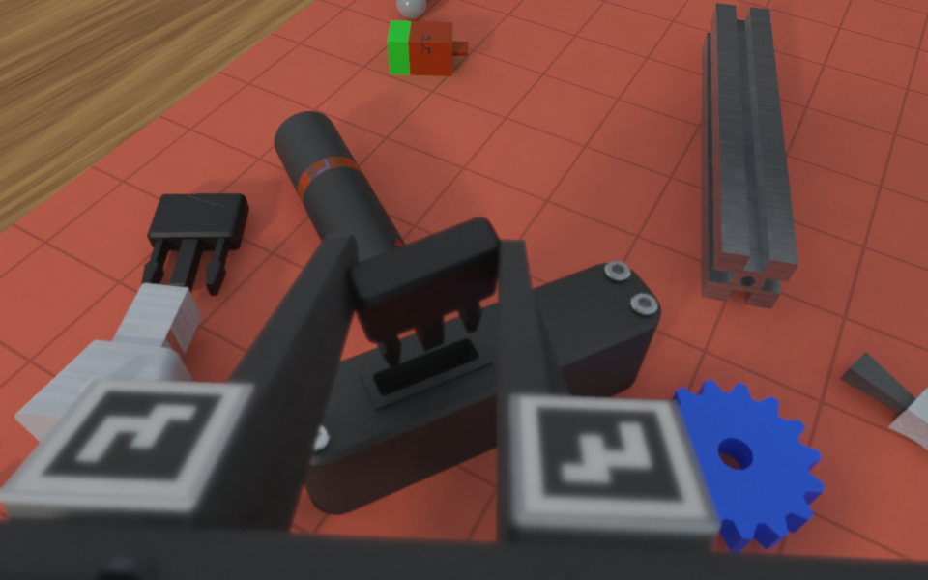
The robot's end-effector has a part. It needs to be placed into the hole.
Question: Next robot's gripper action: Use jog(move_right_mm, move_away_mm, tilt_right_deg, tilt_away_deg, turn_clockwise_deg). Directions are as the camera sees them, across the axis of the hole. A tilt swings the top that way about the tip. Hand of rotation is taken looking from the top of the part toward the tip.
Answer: jog(-1.0, -2.7, 0, 12, 0)
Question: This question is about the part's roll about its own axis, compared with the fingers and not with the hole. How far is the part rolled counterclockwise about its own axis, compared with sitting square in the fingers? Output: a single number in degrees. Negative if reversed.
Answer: 28
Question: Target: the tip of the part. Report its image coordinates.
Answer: (429, 338)
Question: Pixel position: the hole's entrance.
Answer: (426, 366)
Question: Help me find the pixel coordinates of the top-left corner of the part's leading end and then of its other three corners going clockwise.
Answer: (380, 346), (467, 310), (477, 330), (390, 367)
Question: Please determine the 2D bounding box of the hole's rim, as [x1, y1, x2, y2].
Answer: [371, 336, 481, 397]
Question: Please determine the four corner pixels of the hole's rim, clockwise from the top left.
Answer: (371, 374), (468, 336), (481, 357), (381, 397)
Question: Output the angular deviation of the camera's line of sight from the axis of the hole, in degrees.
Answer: 32 degrees
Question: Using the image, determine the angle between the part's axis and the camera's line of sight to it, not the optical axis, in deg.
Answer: 22 degrees
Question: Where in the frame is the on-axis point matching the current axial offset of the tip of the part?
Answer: (425, 349)
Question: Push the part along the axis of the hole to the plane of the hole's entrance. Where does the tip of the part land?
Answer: (430, 355)
